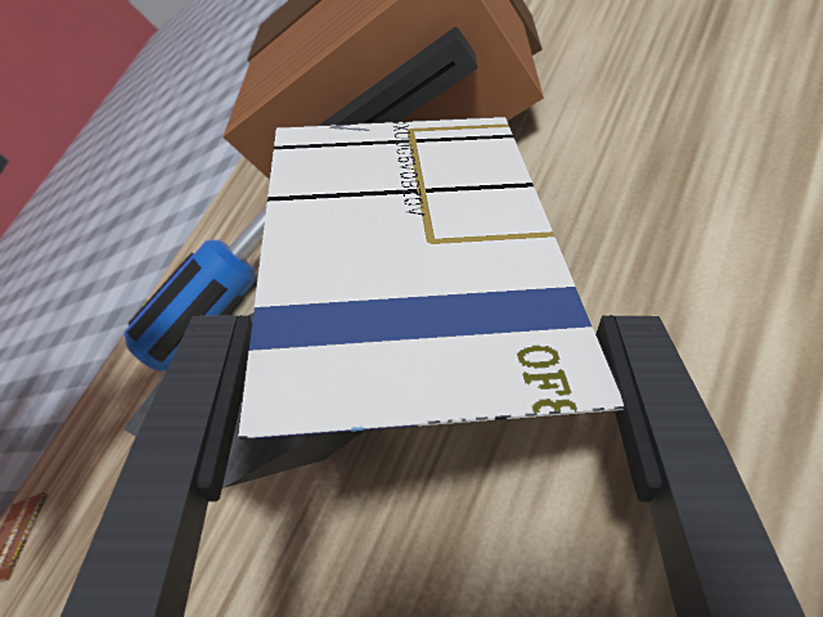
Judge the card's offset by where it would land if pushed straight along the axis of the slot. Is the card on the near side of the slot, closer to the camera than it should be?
Yes

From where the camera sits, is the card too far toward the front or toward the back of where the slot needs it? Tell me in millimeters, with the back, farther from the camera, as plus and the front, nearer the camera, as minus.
-7.6 mm

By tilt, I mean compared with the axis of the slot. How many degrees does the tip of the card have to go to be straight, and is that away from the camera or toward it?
4°, toward the camera

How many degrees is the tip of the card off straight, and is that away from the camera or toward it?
4°, away from the camera

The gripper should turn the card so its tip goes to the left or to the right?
So the tip goes to the right.

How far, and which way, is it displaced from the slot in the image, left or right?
6.2 mm right

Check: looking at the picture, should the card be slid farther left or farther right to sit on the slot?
Farther left

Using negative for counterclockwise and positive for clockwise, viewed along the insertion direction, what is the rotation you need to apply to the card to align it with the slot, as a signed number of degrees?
-37°

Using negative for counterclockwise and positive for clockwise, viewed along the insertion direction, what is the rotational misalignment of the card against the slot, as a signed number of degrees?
+37°
